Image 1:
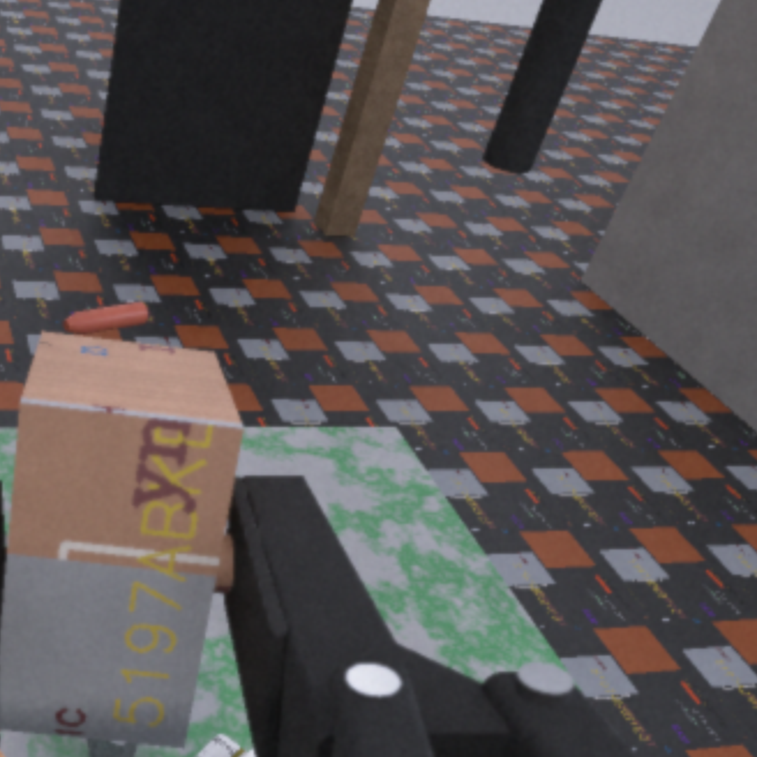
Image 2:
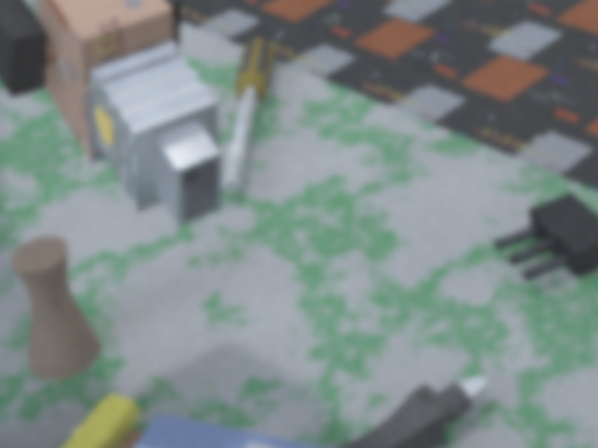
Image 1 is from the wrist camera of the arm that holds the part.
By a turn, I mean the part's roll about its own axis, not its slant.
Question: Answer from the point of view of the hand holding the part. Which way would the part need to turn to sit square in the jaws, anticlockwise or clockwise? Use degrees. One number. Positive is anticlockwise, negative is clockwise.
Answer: 8
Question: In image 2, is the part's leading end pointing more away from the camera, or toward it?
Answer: Toward
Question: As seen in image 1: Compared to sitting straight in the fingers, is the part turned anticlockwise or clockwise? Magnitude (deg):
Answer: Clockwise, 8°
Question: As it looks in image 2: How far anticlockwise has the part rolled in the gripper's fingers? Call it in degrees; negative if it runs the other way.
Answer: 8
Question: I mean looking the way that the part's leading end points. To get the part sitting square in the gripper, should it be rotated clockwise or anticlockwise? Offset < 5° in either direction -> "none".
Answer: Anticlockwise
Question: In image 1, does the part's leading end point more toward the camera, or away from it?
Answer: Away
